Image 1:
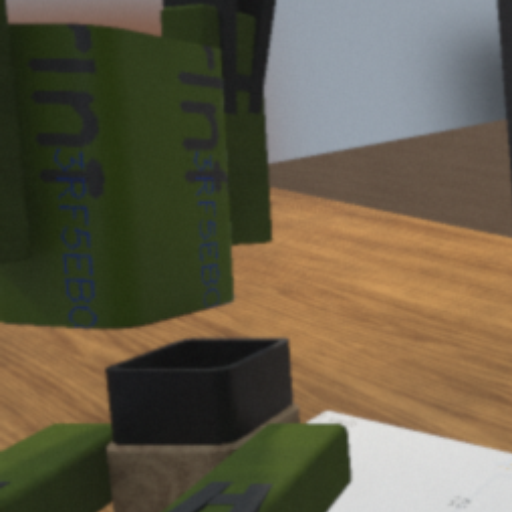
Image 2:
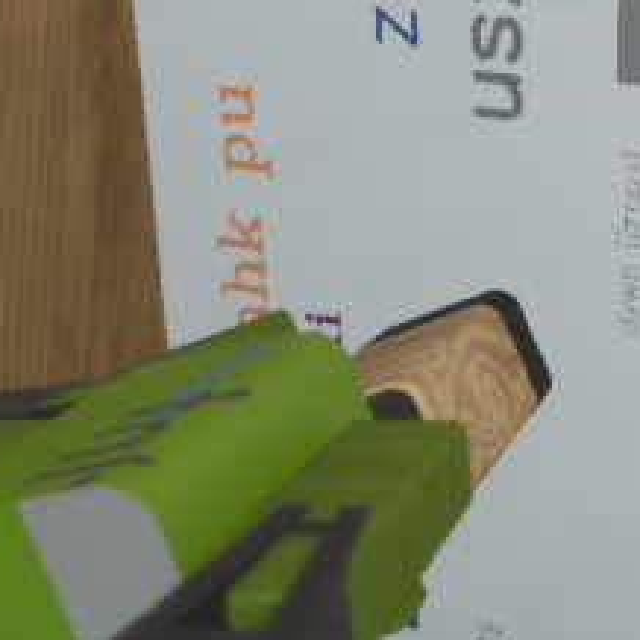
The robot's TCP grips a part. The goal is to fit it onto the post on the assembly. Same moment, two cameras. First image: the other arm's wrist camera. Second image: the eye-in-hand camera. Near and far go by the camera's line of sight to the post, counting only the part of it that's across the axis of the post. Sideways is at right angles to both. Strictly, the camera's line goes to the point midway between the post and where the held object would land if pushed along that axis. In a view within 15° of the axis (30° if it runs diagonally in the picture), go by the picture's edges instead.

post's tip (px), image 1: (204, 352)
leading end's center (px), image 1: (125, 310)
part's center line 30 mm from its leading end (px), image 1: (107, 76)
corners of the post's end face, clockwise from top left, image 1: (96, 370), (186, 337), (294, 337), (226, 370)
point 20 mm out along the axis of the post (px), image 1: (191, 200)
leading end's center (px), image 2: (257, 437)
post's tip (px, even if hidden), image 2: (318, 510)
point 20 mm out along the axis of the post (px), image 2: (223, 605)
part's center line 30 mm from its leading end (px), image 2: (72, 594)
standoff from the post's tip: 5 mm
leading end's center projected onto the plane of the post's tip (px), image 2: (282, 417)
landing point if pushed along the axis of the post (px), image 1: (129, 350)

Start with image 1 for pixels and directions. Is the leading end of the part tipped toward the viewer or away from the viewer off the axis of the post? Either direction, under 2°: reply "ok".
ok

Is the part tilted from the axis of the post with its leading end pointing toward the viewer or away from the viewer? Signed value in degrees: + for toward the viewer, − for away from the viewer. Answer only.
-1

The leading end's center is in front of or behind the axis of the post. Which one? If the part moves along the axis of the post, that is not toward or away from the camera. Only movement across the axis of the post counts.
behind

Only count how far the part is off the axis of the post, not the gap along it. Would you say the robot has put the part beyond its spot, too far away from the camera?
Yes

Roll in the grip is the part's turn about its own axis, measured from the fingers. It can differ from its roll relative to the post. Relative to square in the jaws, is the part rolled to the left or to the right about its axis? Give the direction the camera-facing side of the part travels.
right

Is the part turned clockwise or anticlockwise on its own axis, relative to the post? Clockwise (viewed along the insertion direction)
clockwise

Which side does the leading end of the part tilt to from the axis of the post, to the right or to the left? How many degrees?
left, 1°

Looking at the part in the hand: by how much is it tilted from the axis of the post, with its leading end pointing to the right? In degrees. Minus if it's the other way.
-1
